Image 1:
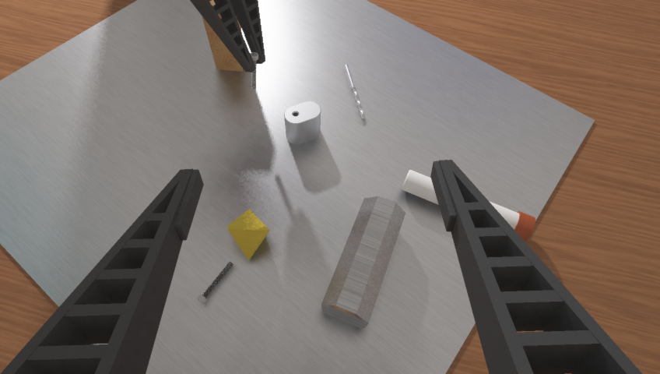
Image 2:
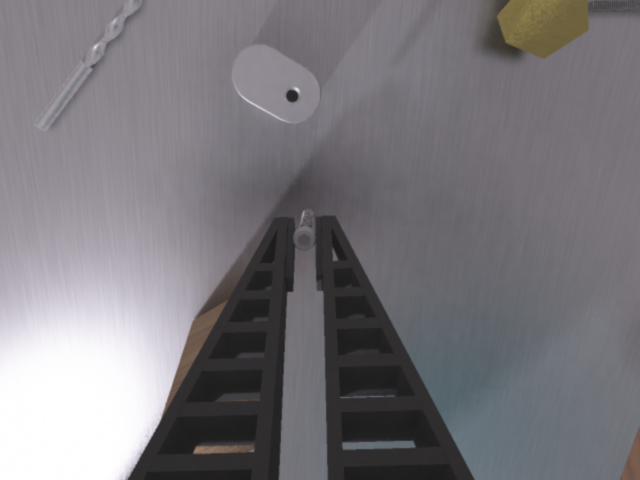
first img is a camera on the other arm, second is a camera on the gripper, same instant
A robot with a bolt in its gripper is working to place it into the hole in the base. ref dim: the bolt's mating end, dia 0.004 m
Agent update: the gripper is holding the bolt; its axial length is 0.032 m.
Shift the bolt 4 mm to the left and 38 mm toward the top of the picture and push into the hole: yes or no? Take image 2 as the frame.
No. Swing the bolt's rear end 7 deg to the right and 3 deg toward the bottom of the picture, pivoting on its tip. Then make that move, and slide it straight in.
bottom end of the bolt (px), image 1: (254, 87)
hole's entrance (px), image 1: (295, 113)
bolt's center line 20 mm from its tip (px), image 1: (254, 67)
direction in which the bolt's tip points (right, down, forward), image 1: [-0.15, 0.55, 0.82]
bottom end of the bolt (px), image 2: (308, 214)
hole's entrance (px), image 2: (292, 95)
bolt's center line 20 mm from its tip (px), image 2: (306, 228)
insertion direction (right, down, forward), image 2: [-0.12, -0.32, 0.94]
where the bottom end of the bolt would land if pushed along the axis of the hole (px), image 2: (305, 208)
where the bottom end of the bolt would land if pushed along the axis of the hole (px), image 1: (255, 94)
